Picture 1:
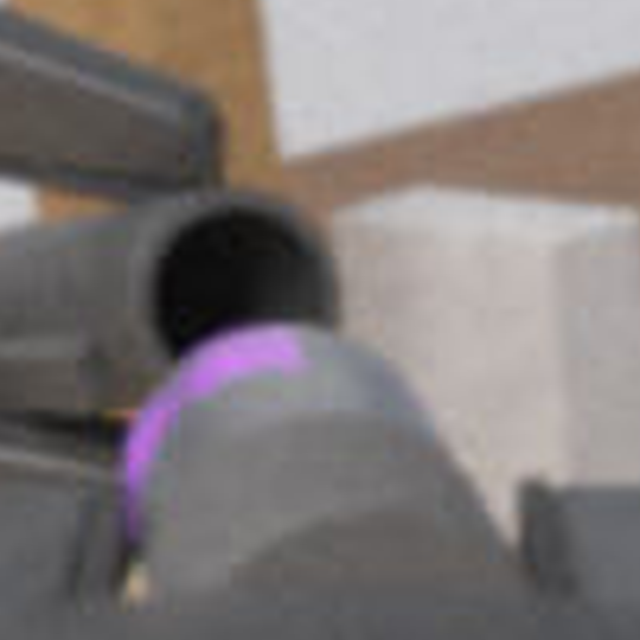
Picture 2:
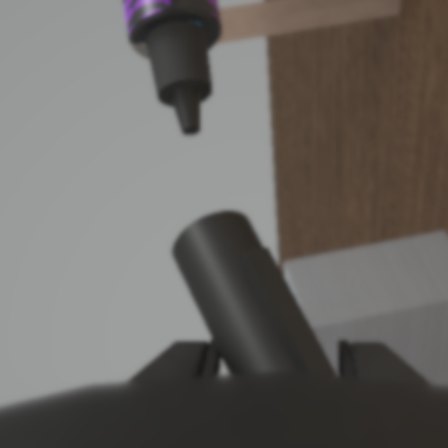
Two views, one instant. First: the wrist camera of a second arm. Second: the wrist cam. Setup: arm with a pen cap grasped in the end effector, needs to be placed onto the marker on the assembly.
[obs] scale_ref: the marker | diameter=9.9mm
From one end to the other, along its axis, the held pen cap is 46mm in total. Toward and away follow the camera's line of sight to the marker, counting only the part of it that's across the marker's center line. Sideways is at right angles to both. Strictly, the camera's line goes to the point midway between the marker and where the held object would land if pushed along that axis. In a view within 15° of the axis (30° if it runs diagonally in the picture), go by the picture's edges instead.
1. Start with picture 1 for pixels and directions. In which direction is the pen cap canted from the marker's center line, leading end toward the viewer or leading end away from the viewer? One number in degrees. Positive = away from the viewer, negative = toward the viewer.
-10

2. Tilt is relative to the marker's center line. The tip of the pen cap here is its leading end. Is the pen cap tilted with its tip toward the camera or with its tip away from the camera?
It's tilted 10° with its tip toward the camera.

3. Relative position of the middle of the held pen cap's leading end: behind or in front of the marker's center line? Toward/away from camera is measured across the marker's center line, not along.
Behind

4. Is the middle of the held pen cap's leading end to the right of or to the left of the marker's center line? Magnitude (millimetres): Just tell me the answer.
1.5 mm right

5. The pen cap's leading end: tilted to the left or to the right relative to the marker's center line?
Right

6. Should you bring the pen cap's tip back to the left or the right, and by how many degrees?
The left, 17°

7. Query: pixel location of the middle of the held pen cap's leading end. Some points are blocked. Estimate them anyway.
[238, 300]

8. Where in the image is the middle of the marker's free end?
[242, 381]

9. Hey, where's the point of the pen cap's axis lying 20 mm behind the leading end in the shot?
[142, 308]

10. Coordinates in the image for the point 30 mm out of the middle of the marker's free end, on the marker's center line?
[189, 245]

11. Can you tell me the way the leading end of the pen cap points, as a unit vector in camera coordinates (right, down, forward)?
[0.33, 0.04, -0.94]

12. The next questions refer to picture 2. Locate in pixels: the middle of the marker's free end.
[191, 131]

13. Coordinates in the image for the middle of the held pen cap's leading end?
[210, 237]

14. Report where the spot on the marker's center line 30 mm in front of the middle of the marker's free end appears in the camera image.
[220, 311]

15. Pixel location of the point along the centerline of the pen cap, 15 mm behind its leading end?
[249, 314]

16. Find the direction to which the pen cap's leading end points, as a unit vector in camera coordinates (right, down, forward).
[-0.41, -0.81, 0.41]

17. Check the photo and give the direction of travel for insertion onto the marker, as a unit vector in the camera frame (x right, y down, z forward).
[-0.16, -0.96, 0.22]

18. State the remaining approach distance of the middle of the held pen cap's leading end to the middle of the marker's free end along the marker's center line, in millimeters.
17.5 mm

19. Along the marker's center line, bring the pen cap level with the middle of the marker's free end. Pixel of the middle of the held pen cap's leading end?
[194, 135]

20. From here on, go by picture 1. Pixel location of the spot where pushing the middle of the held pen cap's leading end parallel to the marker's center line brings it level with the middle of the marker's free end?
[275, 384]

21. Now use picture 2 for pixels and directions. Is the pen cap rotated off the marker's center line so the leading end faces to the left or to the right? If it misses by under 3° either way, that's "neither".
Left

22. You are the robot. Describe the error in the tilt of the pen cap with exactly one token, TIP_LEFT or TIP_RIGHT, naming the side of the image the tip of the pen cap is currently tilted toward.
TIP_LEFT

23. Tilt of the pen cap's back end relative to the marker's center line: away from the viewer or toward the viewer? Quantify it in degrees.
13° toward

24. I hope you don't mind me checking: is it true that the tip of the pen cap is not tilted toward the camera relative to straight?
Yes
